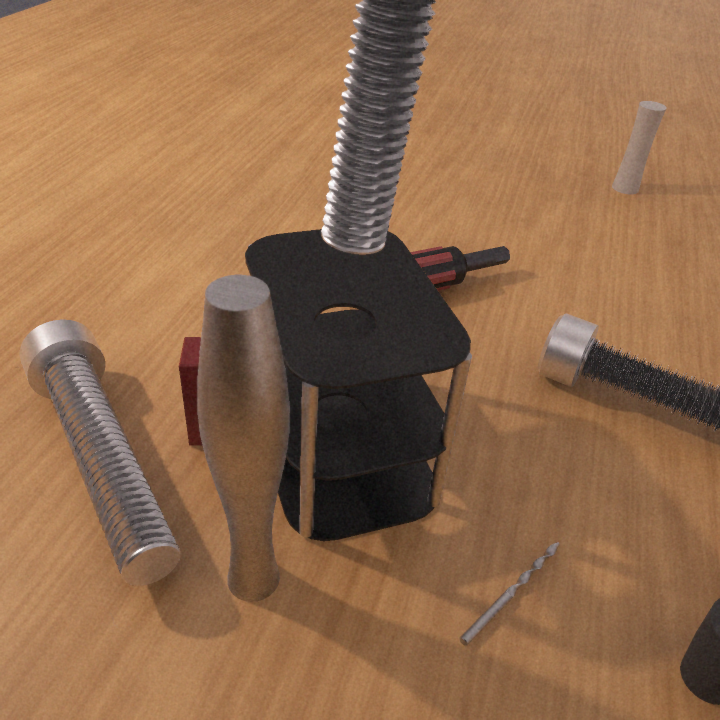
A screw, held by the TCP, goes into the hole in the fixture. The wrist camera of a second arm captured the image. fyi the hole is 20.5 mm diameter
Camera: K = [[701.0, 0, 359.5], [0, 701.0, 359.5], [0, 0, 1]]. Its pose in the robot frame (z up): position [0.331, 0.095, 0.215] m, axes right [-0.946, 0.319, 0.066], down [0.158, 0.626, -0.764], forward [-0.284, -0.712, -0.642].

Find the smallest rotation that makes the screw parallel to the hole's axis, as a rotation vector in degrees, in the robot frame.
[-1, 7, 0]

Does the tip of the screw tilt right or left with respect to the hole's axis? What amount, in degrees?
left, 6°

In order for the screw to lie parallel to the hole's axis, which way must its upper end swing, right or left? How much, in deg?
left, 6°

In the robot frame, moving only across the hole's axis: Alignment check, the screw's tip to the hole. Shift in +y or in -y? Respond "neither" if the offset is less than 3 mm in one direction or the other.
neither

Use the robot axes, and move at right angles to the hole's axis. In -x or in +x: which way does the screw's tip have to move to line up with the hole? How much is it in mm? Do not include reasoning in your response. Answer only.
+x, 0.2 mm

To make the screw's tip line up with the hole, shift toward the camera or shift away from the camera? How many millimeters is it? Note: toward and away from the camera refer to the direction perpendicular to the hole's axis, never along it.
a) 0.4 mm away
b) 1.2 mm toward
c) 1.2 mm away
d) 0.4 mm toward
c

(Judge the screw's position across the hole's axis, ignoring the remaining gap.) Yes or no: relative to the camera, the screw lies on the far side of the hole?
No

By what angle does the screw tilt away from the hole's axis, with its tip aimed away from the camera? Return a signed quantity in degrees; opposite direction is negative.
-3

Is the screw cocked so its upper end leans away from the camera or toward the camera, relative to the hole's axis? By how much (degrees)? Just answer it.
away, 3°

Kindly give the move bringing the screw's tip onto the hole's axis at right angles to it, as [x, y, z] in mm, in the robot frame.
[0.2, -1.3, 0.0]

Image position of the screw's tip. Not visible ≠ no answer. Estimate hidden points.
[352, 240]

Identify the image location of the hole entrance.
[345, 321]

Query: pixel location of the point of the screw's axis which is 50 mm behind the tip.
[384, 66]

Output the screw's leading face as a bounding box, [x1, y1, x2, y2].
[323, 225, 382, 255]

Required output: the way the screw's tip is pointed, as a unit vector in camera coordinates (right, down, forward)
[-0.17, 0.79, 0.59]

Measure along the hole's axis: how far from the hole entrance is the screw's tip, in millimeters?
31.2 mm

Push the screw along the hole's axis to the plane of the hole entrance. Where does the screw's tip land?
[347, 323]

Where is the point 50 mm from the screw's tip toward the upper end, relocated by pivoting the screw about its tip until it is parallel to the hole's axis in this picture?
[364, 66]

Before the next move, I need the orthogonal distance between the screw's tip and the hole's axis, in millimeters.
1.3 mm

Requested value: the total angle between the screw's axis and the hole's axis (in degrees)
7°
